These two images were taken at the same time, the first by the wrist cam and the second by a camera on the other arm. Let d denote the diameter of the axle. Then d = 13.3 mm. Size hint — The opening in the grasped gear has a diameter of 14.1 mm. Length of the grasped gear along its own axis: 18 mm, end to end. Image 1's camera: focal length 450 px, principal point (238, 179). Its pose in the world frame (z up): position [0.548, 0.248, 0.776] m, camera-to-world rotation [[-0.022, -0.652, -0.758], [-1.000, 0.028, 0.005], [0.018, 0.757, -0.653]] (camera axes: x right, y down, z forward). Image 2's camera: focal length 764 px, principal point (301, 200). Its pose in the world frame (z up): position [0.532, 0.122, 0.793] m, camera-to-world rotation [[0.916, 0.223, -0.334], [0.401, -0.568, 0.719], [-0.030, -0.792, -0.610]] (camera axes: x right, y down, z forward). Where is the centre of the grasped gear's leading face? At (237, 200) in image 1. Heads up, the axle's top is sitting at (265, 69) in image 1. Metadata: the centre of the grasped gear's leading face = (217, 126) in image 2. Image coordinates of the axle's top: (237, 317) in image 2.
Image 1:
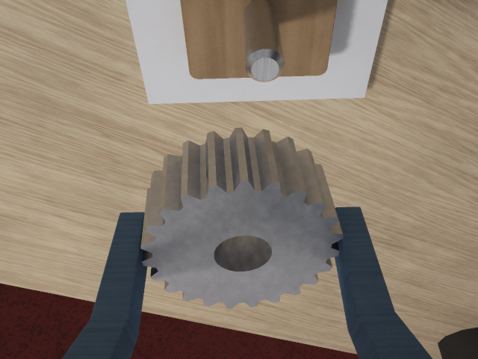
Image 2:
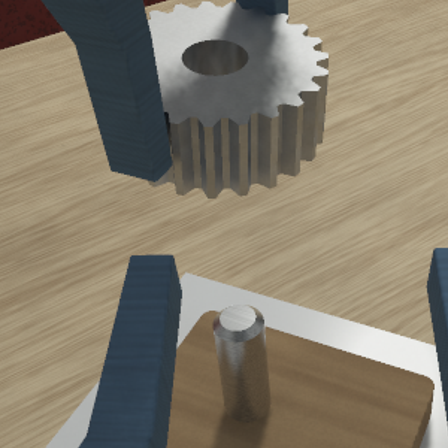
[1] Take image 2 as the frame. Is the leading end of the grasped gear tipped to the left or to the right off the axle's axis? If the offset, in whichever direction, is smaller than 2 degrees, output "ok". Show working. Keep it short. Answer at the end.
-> Leading end at (217, 126)
10 mm back along its center line: (216, 89)
If it were straight, that would be at (213, 87)
The difference has a component of 2.8 px to the right
At about 4.57 px/mm, that's 2.8 / 4.57 = 0.6 mm
Its rear end leans asin(0.6 / 10) = 3° that way, so its leading end points to the left
Final answer: Left
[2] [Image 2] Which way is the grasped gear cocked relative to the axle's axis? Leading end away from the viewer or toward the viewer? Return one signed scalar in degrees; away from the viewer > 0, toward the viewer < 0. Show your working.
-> Leading end at (217, 126)
10 mm back along its center line: (216, 89)
If it were straight, that would be at (213, 87)
The difference has a component of 2.2 px toward the viewer
At about 2.22 px/mm, that's 2.2 / 2.22 = 1.0 mm
Its rear end leans asin(1.0 / 10) = 6° that way, so its leading end points away from the viewer
Final answer: +6
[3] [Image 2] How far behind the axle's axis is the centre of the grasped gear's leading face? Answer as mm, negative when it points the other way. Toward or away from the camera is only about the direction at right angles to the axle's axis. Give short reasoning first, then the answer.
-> Image 2: leading end at (217, 126), axle at (237, 317)
Image 1: leading end at (237, 200), axle at (265, 69)
Let g be the gap along the axis, d the offset away from image 2's camera, and s the offset to the right in image 2
s ≈ 0.4 mm
In image 2 it looks 43.5 mm out along the axis: 0.7 g + 0.72 d = 43.5
In image 1 it looks -10.6 mm across the axis (right is positive): -0.9 d - 0.44 s = -10.6
Solving: g = 50.2 mm, d = 11.6 mm
Final answer: +11.6
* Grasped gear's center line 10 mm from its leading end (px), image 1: (240, 228)
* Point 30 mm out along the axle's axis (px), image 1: (270, 131)
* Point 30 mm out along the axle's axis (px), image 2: (227, 227)
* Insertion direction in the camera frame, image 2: [0.03, 0.79, 0.61]
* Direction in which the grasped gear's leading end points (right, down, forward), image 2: [-0.05, 0.73, 0.68]
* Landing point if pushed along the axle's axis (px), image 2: (235, 286)
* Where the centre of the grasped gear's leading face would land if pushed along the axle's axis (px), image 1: (235, 84)
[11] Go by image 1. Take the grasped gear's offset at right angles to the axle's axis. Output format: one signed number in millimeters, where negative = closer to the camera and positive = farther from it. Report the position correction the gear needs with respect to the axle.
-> -5.4
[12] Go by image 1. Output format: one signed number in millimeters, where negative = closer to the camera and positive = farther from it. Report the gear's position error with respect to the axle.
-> 5.4
